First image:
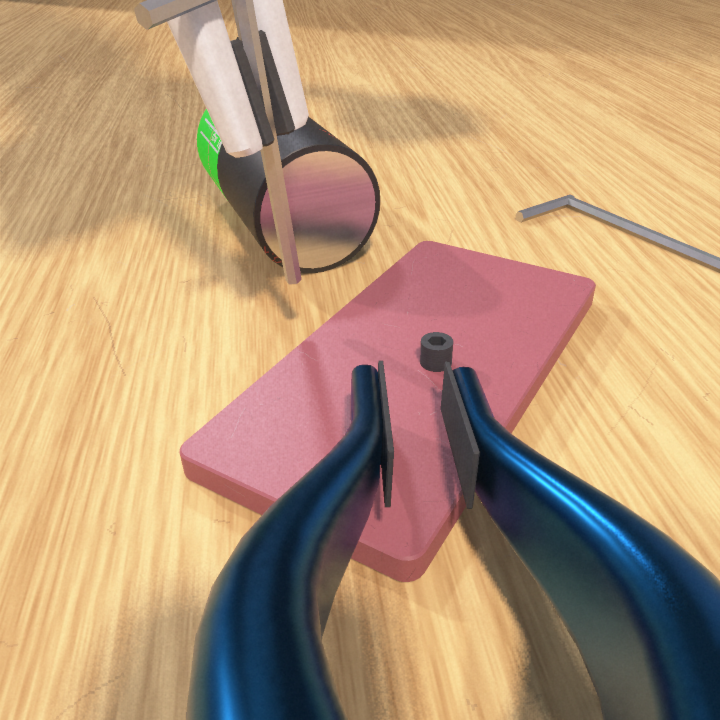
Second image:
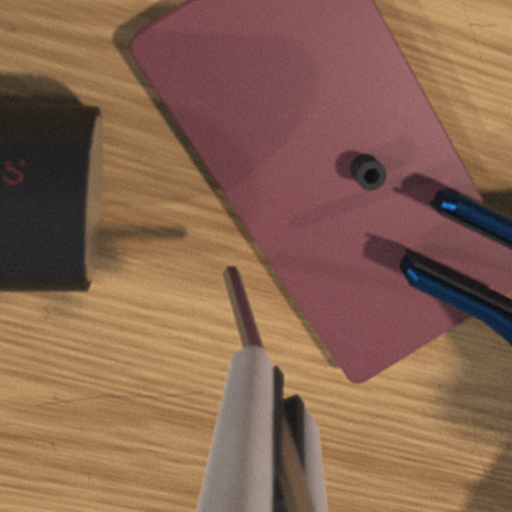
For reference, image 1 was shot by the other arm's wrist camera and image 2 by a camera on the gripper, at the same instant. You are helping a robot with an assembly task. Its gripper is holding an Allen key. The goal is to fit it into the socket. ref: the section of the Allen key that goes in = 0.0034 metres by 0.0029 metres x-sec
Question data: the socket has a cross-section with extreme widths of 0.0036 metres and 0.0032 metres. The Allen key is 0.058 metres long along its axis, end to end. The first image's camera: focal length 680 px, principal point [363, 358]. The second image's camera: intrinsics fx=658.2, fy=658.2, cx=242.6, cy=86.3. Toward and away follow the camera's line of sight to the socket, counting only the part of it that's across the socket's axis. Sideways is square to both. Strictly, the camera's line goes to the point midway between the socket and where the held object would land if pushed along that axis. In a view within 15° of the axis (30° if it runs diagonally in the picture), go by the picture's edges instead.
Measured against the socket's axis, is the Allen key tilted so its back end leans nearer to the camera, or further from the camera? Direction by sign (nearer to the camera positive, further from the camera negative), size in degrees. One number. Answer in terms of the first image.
+6.4
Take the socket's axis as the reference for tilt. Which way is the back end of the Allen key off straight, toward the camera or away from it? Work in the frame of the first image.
Toward the camera, by 6.4°.
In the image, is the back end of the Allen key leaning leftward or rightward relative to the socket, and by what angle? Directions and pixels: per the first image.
Leftward, 3.8°
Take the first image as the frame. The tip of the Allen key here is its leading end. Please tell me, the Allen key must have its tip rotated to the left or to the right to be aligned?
To the left.
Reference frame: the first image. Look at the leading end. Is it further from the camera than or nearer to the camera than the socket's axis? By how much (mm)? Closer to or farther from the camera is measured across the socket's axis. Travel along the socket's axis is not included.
17.9 mm further
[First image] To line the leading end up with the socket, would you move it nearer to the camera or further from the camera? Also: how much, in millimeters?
17.9 mm nearer
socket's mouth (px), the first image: [437, 340]
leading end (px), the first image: [293, 280]
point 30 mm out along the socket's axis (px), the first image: [445, 189]
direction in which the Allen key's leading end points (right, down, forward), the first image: [0.08, 0.74, 0.67]
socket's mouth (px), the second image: [371, 176]
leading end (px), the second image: [230, 272]
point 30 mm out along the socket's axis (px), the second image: [431, 241]
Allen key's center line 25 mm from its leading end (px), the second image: [257, 361]
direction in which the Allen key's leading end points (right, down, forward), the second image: [-0.19, -0.31, 0.93]
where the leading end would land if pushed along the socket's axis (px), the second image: [229, 263]
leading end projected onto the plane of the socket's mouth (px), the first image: [295, 296]
